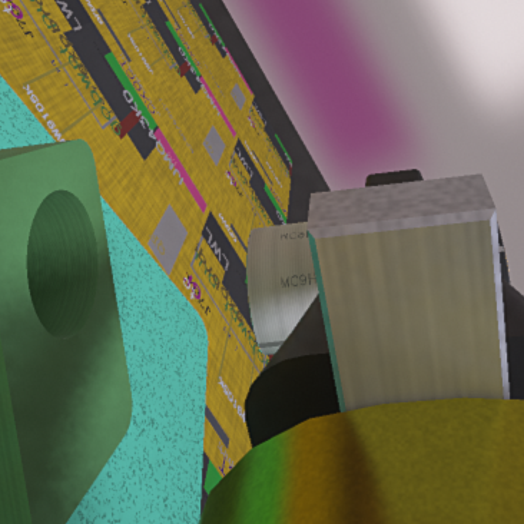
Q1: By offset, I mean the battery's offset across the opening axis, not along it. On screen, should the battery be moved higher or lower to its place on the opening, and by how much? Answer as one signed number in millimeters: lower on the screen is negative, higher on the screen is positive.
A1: +10 mm

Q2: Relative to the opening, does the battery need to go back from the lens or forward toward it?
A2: Forward toward the lens, 17 mm.

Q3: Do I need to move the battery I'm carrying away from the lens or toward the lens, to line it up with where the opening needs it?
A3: I need to move it toward the lens.

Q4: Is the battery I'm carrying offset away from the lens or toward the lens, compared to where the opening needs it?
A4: It's offset away from the lens.
